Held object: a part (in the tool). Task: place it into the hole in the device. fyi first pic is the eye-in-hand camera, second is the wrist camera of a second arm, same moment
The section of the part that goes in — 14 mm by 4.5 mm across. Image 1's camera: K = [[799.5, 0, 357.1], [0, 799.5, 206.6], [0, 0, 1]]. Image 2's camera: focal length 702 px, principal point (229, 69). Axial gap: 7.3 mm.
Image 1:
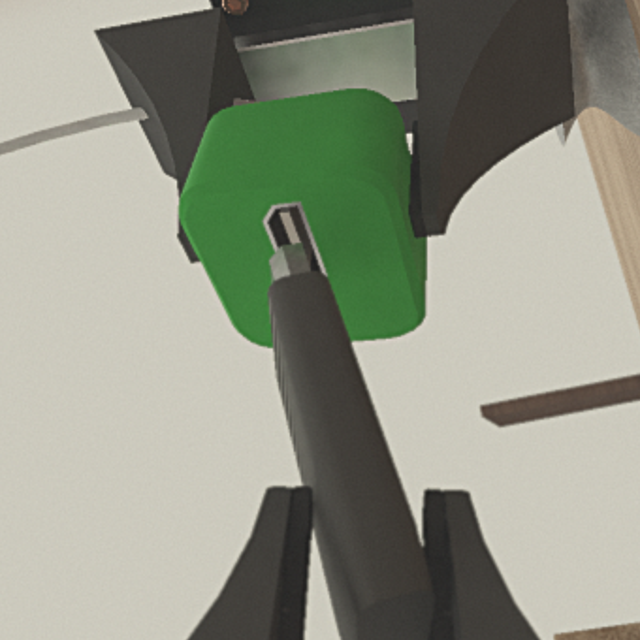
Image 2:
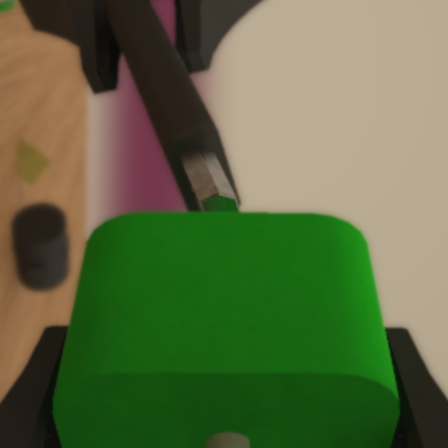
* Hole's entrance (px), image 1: (294, 244)
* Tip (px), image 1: (287, 283)
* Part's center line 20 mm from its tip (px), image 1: (320, 393)
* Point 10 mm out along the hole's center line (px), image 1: (284, 296)
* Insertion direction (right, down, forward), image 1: [0.08, -0.66, 0.75]
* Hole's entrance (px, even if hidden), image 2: (228, 275)
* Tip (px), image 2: (228, 229)
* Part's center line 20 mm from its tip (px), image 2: (182, 131)
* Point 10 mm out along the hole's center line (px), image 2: (228, 212)
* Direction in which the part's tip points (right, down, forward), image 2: [0.34, 0.56, -0.75]
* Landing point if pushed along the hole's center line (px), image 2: (228, 276)
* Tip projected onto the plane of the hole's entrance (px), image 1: (294, 246)
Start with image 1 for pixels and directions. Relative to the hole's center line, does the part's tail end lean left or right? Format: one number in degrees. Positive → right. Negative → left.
18
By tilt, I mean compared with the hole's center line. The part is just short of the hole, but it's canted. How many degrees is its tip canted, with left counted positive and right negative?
+18°
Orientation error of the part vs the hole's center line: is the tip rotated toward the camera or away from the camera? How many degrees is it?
9° away
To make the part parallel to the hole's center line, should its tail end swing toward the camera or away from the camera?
Away
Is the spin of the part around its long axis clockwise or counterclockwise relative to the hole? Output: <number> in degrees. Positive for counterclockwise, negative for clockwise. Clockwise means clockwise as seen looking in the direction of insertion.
-13
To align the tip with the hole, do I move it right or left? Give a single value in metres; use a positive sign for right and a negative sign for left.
-0.0001
